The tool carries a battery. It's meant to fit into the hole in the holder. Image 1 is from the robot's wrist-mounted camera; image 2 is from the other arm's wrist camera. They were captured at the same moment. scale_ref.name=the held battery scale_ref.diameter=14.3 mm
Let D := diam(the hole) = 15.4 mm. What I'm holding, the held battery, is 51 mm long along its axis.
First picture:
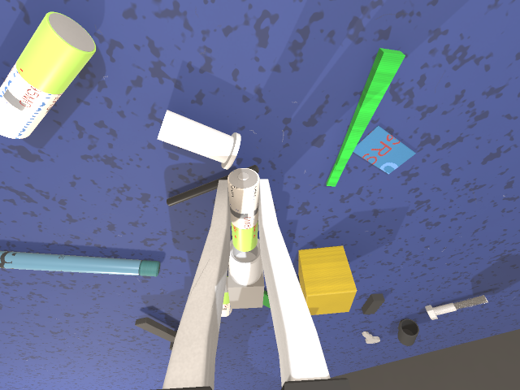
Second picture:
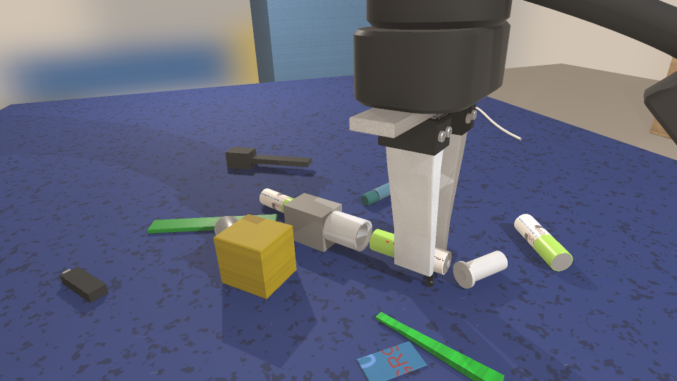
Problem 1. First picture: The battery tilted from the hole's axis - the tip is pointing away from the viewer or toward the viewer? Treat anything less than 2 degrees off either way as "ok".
ok
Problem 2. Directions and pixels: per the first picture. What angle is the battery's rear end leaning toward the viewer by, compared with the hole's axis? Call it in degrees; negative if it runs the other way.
0
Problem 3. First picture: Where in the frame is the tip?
(245, 241)
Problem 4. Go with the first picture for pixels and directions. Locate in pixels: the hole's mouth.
(245, 248)
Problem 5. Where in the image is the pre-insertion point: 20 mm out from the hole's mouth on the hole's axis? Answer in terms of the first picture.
(244, 228)
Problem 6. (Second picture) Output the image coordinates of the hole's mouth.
(364, 235)
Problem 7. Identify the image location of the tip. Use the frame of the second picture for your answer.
(374, 239)
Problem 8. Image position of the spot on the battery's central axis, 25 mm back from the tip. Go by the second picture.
(409, 250)
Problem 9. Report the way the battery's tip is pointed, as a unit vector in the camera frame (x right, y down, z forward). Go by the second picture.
[-0.81, -0.22, 0.54]
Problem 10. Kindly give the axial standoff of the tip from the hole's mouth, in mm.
8.3
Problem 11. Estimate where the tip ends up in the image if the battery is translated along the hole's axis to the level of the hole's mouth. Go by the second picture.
(364, 235)
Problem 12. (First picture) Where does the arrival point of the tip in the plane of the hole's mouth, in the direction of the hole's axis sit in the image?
(245, 249)
